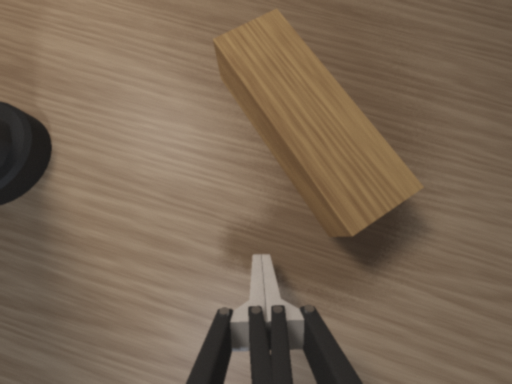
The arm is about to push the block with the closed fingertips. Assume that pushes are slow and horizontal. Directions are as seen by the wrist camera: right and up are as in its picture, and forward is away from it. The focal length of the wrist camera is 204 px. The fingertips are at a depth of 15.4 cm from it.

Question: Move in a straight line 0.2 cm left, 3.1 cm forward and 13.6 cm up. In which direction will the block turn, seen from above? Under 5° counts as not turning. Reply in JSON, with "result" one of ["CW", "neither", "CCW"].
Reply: {"result": "CW"}

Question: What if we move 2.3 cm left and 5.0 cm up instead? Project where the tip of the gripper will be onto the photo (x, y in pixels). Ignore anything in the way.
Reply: (231, 199)
